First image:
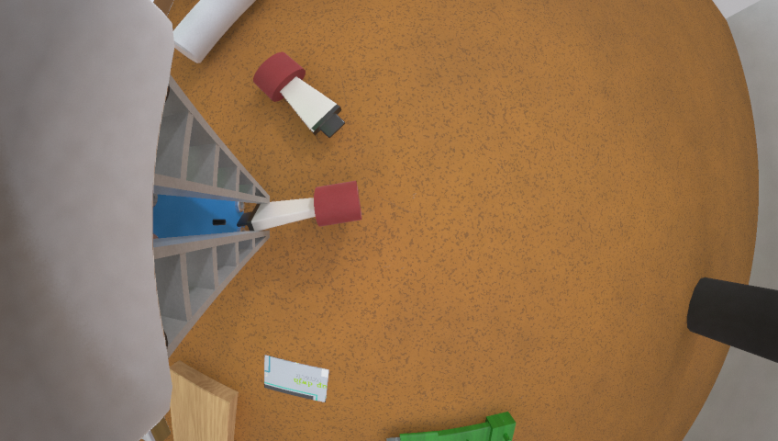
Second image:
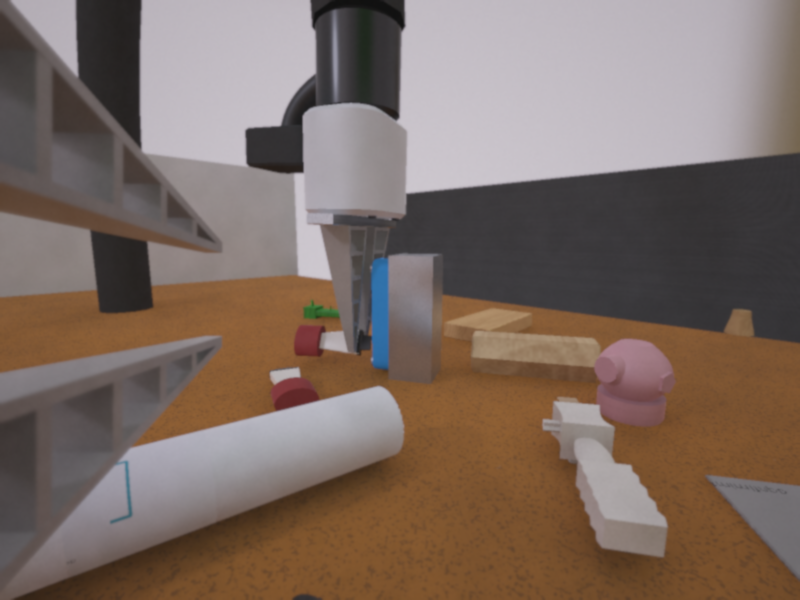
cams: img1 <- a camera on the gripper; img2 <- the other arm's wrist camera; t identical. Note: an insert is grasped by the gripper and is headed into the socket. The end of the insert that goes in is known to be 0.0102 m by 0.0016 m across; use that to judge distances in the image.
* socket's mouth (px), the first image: (219, 222)
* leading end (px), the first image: (240, 220)
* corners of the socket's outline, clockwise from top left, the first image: (212, 219), (225, 219), (225, 224), (212, 224)
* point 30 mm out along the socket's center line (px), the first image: (286, 216)
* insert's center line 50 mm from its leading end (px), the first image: (355, 200)
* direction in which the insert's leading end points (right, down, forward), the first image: [-0.99, 0.16, -0.07]
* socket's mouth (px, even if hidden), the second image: (379, 331)
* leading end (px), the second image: (371, 343)
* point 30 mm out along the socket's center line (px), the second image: (337, 327)
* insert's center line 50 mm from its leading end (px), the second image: (301, 340)
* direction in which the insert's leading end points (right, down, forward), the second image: [0.98, 0.01, -0.22]
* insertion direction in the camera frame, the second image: [0.95, 0.05, -0.29]
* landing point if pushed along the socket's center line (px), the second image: (379, 343)
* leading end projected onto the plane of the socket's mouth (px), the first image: (229, 221)

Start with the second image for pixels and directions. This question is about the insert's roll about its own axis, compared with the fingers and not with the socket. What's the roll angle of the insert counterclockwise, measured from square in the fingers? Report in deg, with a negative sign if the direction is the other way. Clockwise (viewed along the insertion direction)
30

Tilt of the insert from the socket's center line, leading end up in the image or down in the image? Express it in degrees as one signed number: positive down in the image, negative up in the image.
-3

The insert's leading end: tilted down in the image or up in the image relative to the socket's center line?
up

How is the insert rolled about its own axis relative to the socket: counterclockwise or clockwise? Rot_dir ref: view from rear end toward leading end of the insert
counterclockwise

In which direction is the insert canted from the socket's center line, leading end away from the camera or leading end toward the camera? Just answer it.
away

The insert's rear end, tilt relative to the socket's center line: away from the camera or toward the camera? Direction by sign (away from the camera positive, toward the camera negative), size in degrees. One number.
-4

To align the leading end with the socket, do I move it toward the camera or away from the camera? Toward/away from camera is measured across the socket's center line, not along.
toward

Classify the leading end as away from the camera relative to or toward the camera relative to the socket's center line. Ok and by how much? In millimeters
away, 2 mm

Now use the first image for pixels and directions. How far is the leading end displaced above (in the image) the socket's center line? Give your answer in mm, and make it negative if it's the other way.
0

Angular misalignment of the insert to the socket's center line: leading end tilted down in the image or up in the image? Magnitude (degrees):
down, 5 deg
